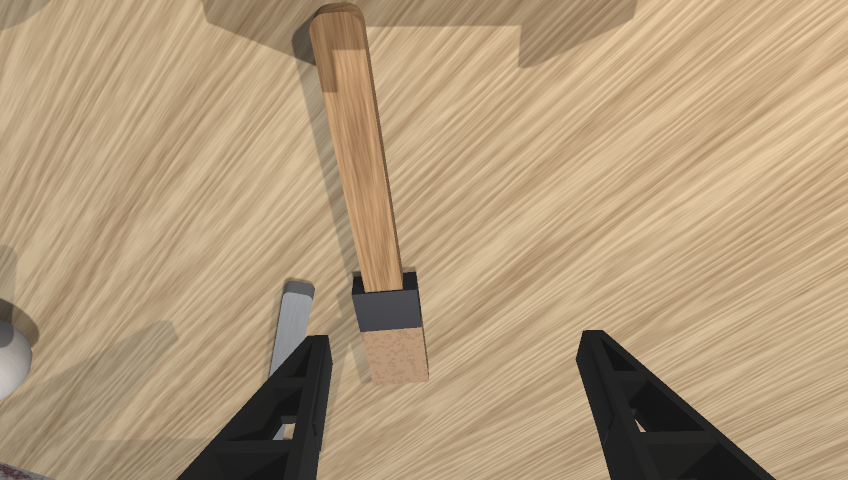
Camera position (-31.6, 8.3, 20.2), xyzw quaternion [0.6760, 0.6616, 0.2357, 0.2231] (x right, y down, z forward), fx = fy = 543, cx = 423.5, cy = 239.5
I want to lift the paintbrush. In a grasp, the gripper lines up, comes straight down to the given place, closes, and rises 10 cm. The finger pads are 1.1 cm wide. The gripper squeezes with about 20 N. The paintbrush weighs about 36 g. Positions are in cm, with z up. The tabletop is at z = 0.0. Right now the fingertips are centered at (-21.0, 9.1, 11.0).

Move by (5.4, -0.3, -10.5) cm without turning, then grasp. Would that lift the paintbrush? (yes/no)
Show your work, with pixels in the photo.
Open fingertips: (364, 252) and (499, 250)
Their height above the table: 0.5 cm
Way in: a finger hits the paintbrush at (362, 252).
Answer: no
